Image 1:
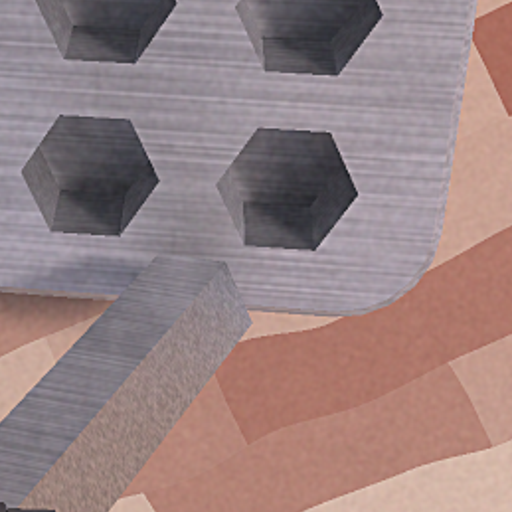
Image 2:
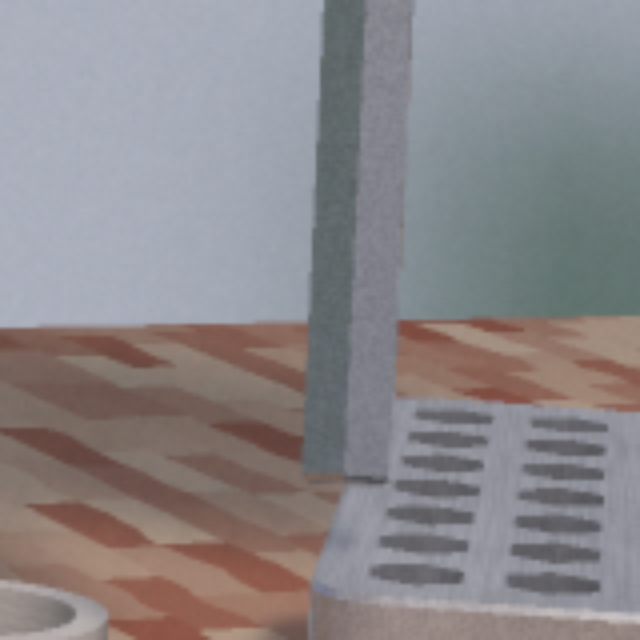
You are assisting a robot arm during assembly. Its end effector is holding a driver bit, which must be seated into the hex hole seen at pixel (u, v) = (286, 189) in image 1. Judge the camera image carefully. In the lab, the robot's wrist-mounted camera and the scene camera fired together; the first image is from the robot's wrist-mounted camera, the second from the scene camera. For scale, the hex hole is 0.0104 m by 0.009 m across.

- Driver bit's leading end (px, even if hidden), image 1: (189, 309)
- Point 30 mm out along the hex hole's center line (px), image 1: (298, 321)
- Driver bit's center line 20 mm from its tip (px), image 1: (109, 403)
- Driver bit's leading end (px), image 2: (346, 483)
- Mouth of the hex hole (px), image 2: (416, 574)
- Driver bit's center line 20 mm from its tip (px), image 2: (356, 276)
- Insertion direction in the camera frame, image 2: [-0.07, 0.96, 0.28]
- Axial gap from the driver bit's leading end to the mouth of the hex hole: 7.1 mm
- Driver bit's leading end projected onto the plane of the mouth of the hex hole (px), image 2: (342, 555)
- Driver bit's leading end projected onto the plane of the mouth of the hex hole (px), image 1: (190, 280)
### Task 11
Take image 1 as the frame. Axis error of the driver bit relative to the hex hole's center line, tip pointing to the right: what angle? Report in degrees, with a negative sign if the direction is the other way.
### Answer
14
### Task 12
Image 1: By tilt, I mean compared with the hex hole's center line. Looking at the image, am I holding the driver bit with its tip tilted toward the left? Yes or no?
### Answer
No
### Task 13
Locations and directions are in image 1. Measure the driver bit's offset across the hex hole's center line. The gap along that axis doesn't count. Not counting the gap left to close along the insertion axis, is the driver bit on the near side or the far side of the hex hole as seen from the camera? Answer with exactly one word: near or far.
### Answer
far
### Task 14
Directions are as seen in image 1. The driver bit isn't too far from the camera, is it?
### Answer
Yes, it is.
